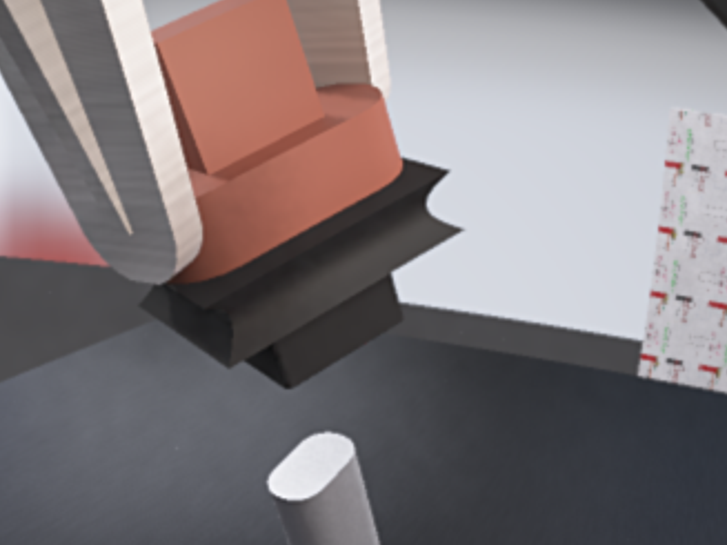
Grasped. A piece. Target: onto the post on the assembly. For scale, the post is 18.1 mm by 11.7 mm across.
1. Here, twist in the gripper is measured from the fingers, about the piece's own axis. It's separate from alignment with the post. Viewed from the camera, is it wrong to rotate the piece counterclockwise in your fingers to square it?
No
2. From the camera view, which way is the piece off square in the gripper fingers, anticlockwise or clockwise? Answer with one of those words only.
clockwise
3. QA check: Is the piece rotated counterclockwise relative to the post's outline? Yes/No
No
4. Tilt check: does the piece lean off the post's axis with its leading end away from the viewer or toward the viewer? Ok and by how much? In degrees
3° toward
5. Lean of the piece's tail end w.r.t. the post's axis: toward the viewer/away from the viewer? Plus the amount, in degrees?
3° away
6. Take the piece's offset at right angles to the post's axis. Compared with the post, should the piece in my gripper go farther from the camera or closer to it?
It should go farther from the camera.
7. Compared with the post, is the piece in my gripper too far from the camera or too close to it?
It's too close to the camera.
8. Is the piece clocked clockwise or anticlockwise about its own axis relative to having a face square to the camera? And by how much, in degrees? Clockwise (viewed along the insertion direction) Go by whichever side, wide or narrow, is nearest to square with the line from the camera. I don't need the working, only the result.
24° anticlockwise
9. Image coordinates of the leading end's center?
(320, 338)
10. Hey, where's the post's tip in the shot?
(311, 465)
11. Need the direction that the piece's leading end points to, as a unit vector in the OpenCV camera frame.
[0.33, 0.74, 0.59]
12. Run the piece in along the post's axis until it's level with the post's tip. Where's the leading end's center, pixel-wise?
(356, 470)
